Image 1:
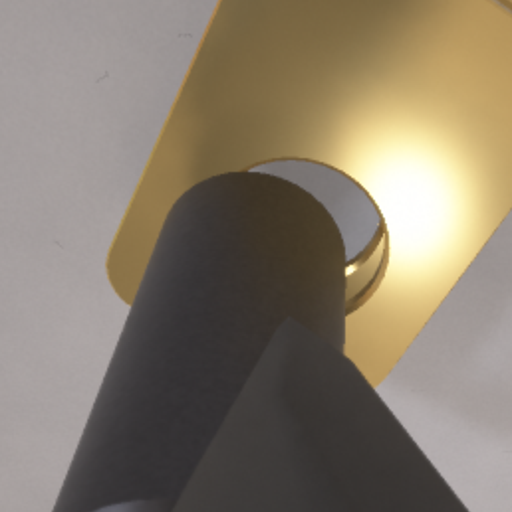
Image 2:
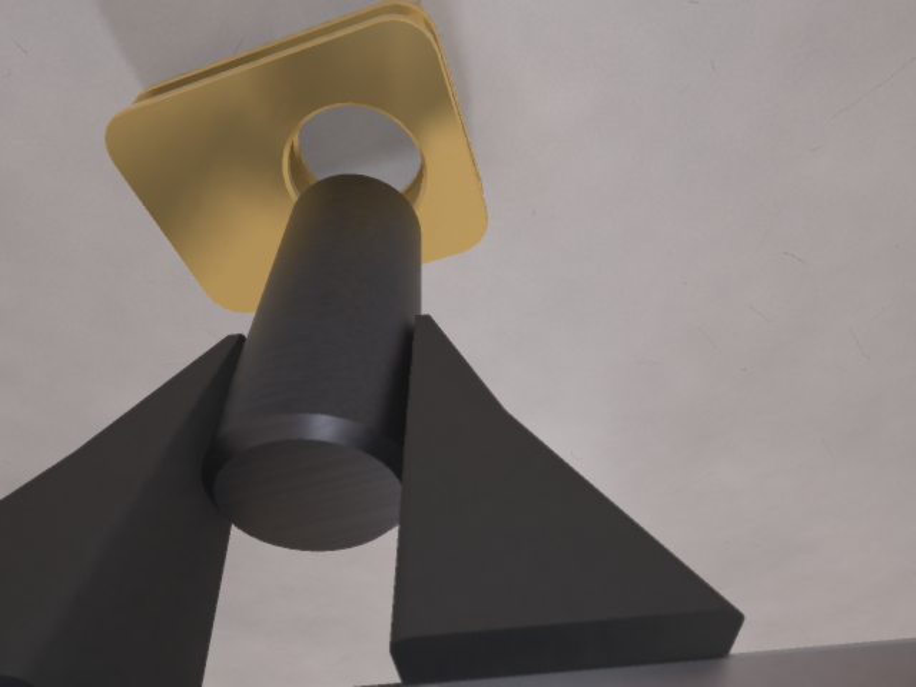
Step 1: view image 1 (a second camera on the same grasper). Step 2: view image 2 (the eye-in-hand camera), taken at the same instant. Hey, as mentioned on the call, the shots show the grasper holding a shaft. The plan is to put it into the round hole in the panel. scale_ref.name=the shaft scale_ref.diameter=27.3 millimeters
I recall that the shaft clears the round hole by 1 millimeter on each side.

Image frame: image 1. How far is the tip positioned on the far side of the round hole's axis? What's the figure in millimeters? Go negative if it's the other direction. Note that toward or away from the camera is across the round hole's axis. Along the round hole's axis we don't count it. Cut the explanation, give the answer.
-4.0

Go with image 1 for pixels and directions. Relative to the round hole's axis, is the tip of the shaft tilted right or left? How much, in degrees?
0.0°

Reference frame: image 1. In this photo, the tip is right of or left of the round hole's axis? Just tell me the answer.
left

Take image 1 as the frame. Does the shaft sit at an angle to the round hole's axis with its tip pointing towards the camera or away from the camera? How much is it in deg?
0.0°
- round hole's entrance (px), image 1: [296, 248]
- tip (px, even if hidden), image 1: [255, 252]
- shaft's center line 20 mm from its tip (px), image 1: [241, 326]
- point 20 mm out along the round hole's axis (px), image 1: [288, 313]
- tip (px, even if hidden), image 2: [356, 231]
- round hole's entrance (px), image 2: [355, 175]
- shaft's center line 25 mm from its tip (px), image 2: [345, 300]
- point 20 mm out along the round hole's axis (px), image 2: [346, 220]
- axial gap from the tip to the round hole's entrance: 11.0 mm
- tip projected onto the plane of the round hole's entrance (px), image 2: [360, 206]
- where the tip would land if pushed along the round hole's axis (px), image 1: [261, 219]
